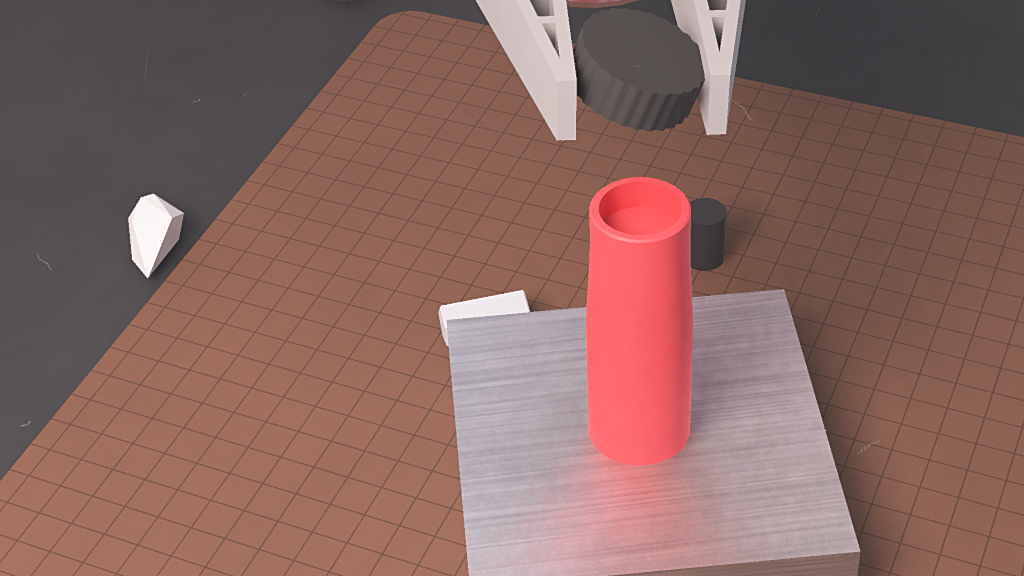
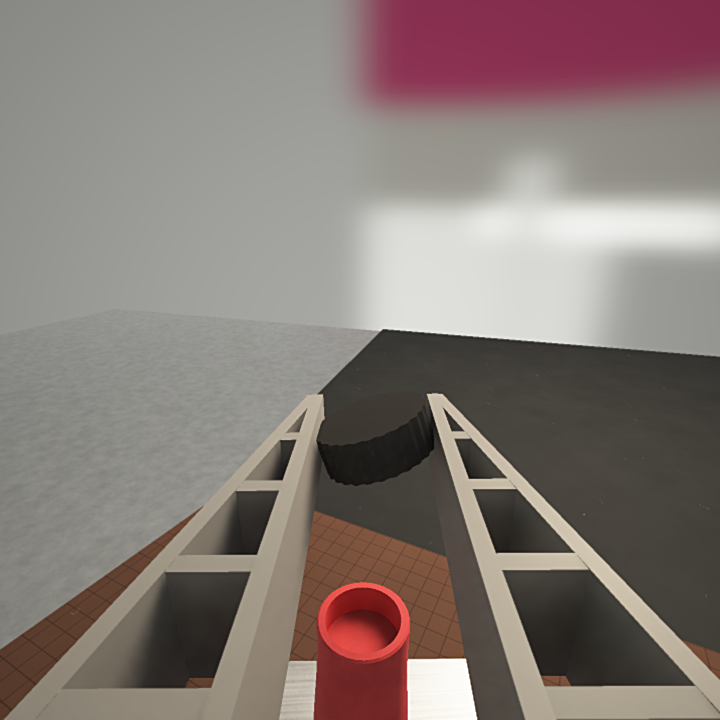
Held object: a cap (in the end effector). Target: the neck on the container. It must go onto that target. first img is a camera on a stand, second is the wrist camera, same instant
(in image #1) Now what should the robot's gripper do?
Tilt the cap's upper end 19.2° left, pivoting on its bottom. Move the cap 0.3 cm right and 1.1 cm farther from the camera. Then slide it straight on.
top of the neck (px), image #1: [640, 207]
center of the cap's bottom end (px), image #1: [629, 86]
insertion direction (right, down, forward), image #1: [0.04, 0.74, 0.67]
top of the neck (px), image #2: [363, 617]
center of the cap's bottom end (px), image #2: [381, 452]
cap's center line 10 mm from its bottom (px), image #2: [370, 420]
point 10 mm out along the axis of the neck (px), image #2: [363, 590]
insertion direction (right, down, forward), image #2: [-0.02, 0.96, 0.29]
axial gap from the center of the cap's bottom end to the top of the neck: 4.8 cm
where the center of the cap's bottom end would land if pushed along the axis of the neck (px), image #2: [376, 588]
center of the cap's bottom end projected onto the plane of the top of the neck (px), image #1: [629, 235]
